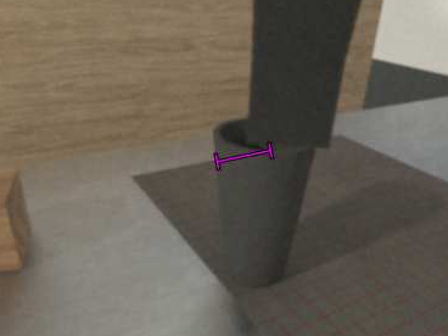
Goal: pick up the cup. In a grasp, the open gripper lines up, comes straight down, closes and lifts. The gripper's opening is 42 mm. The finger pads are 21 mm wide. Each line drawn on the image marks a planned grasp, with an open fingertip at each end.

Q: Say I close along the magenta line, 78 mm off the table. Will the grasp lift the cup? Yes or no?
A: No
